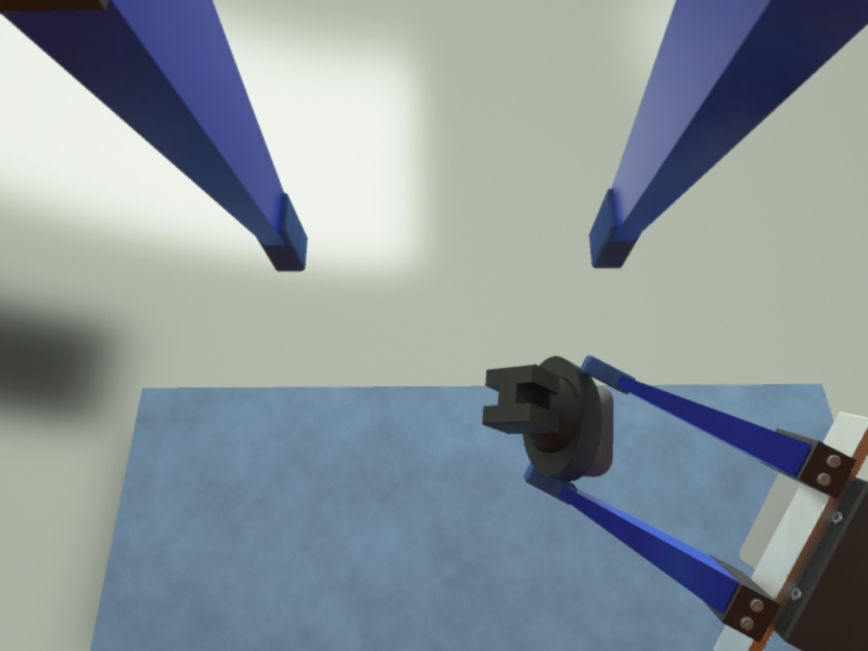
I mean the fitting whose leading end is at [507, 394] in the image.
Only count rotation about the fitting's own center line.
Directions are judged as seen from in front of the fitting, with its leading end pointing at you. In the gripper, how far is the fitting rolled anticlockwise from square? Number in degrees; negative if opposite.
+29

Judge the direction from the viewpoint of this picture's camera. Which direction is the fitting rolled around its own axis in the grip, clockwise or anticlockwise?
anticlockwise

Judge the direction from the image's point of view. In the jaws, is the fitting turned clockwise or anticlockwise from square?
anticlockwise

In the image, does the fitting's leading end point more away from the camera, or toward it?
toward
